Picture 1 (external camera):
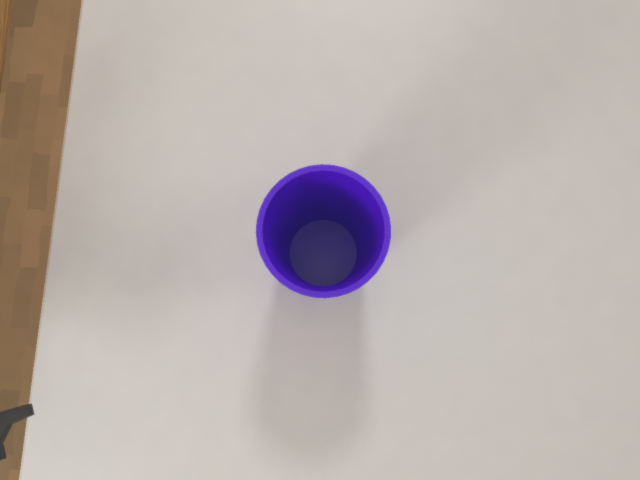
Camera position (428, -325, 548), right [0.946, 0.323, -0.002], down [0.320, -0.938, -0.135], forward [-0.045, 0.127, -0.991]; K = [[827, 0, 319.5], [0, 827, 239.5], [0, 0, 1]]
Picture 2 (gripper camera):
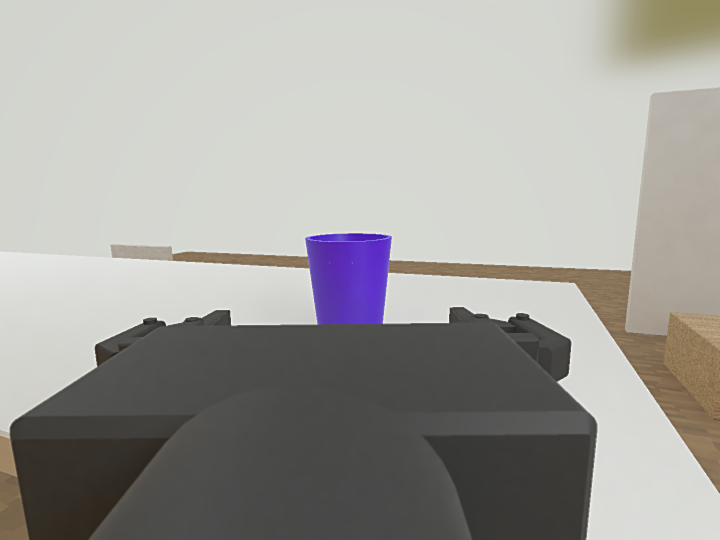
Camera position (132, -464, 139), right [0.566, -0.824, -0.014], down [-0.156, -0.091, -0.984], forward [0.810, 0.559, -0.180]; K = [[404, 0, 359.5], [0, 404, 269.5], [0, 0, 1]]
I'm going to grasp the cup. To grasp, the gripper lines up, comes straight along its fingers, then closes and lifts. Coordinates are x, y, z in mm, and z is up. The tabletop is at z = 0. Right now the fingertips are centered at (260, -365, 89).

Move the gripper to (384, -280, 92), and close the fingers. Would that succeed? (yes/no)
no
